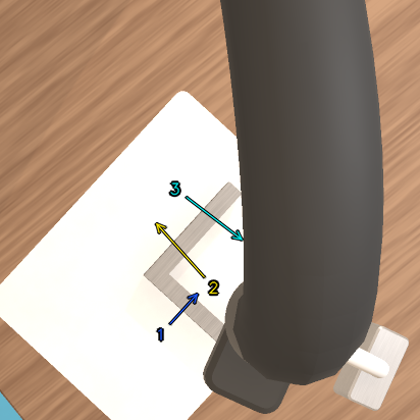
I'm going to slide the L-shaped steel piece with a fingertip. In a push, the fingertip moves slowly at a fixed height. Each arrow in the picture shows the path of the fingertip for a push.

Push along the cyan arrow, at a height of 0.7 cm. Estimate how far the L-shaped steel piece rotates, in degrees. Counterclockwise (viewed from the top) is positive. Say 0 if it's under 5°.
-37
